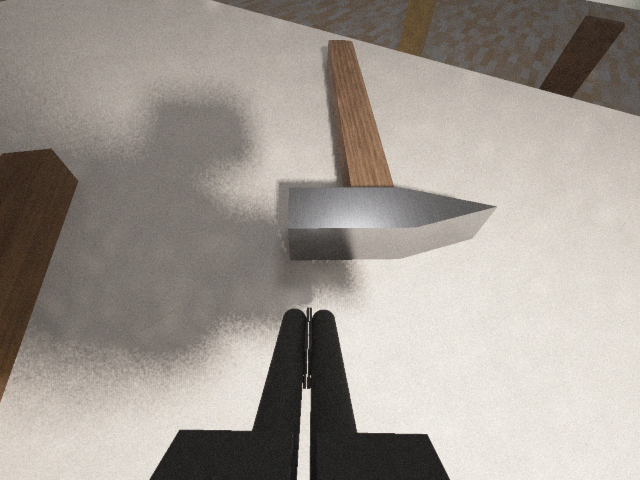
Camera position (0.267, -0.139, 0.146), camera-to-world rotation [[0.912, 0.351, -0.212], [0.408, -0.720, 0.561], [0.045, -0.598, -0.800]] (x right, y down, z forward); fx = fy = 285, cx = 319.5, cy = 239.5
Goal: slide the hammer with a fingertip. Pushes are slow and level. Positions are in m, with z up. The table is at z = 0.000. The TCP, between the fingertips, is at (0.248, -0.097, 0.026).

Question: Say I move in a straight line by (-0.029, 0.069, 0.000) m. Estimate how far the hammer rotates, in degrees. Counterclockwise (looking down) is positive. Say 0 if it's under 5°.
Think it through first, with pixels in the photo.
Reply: The push goes from (309, 321) to (315, 197).
In the photo, it goes mostly up.
The center of mass is at (366, 204). Projected to the push's height, it's at (369, 191).
The push's line passes left of the center of mass.
Pushing up, left of the center of mass, turns it clockwise.
Answer: -22
